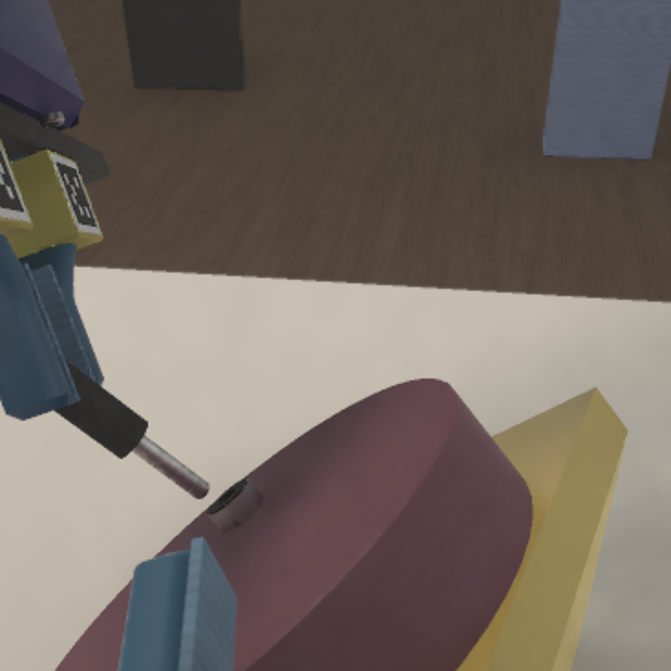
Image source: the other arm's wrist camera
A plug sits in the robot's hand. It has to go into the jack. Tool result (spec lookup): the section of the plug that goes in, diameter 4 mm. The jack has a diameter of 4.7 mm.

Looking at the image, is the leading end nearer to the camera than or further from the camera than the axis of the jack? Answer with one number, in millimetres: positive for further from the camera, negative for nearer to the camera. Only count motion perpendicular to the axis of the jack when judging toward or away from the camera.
1.0
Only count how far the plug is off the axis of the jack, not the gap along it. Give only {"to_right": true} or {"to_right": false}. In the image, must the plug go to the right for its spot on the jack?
{"to_right": true}
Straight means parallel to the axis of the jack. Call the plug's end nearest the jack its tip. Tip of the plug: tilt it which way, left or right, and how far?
11° to the left
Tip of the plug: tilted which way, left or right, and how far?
11° to the right
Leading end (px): (205, 492)
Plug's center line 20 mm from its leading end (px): (125, 433)
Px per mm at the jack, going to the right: 5.1
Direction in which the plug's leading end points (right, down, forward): [0.71, 0.57, 0.41]
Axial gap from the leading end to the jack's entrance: 3.3 mm
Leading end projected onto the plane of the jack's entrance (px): (215, 505)
